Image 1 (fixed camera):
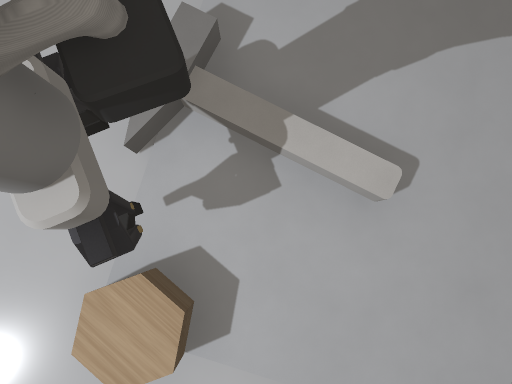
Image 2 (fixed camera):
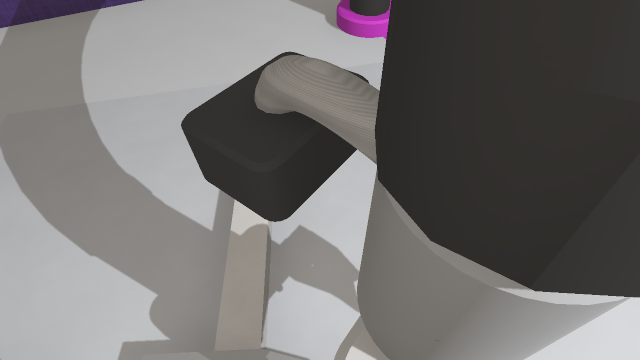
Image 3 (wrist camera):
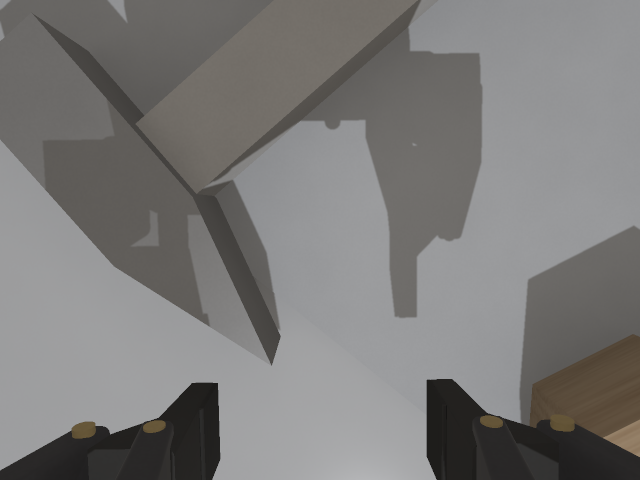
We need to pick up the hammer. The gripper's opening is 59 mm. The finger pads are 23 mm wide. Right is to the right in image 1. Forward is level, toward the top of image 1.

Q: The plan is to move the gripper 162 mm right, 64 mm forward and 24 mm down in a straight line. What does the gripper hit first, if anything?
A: The hammer
